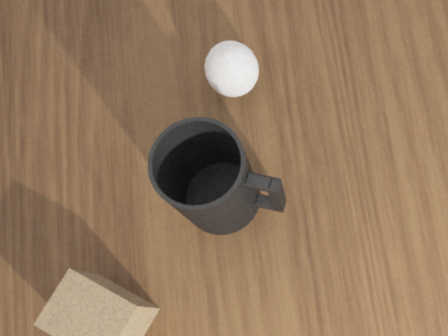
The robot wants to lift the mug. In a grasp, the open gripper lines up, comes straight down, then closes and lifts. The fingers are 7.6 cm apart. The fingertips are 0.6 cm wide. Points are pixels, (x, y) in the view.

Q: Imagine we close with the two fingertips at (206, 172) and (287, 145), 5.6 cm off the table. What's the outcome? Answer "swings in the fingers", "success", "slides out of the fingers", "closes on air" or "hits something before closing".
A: success
